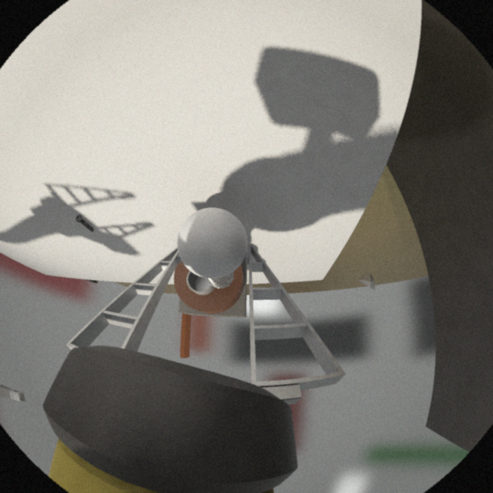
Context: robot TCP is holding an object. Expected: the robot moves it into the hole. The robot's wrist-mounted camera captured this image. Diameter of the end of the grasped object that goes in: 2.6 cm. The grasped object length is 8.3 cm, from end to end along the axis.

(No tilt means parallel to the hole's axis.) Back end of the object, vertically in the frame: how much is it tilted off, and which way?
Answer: 11°, up
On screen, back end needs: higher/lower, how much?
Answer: Lower, 11°
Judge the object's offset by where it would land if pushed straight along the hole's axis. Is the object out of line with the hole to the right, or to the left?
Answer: right
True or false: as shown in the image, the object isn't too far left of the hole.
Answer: True
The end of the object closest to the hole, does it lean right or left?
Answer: It leans left.
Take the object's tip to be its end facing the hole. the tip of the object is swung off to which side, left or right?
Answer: left
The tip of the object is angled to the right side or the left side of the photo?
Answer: It is angled to the left side.
